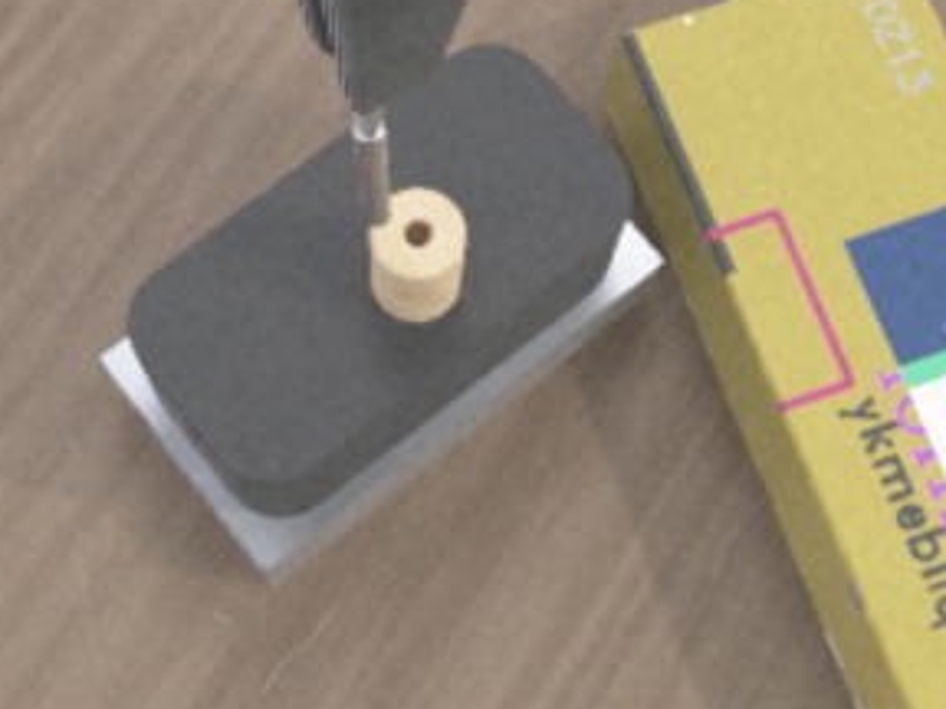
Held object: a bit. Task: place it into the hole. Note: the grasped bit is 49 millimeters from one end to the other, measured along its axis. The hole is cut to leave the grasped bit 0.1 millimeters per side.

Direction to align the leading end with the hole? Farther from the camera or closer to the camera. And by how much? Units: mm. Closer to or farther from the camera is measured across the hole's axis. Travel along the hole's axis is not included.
farther, 2.1 mm
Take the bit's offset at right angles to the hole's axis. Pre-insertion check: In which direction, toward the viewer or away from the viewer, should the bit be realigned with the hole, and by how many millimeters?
Away from the viewer, 2.1 mm
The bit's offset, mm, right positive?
-4.5 mm
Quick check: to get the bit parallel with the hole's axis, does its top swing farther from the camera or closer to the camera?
closer
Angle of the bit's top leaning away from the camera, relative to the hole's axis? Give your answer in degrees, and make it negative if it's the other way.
2
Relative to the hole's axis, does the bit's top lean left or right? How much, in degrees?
left, 2°
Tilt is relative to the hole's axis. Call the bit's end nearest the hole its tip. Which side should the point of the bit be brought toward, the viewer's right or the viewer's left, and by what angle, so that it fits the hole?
The viewer's left, 2°
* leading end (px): (377, 215)
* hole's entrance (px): (417, 232)
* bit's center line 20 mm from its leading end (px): (369, 135)
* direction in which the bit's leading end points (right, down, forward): [0.04, 0.31, 0.95]
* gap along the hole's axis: 11.3 mm
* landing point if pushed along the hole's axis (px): (378, 249)
